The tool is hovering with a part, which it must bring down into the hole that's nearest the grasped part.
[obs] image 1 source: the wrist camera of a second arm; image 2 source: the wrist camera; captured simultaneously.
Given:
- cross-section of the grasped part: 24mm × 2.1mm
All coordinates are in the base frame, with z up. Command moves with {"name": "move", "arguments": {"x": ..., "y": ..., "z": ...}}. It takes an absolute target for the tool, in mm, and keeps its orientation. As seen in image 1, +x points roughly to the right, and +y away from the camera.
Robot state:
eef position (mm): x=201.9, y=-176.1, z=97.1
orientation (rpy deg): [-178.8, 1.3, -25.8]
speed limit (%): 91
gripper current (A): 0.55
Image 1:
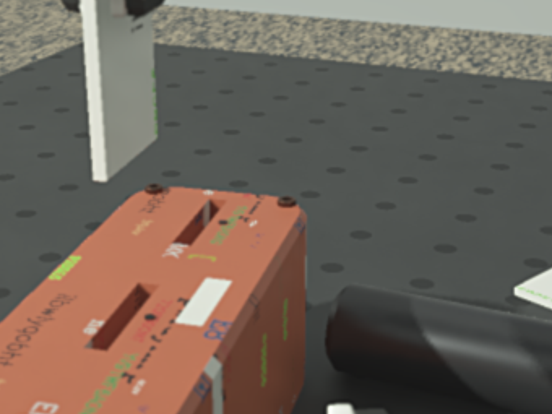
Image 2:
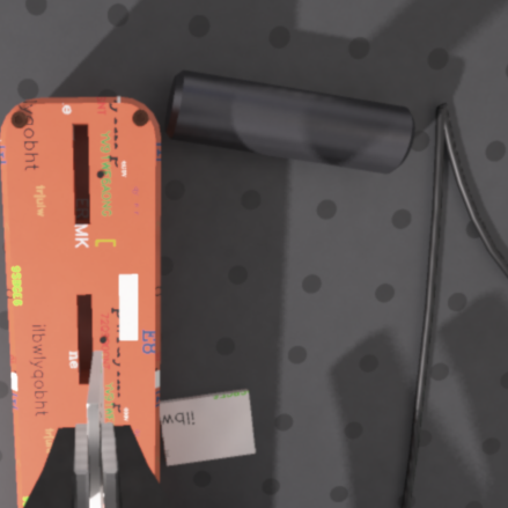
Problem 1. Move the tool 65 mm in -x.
{"name": "move", "arguments": {"x": 136.9, "y": -176.1, "z": 97.1}}
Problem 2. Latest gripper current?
0.55 A
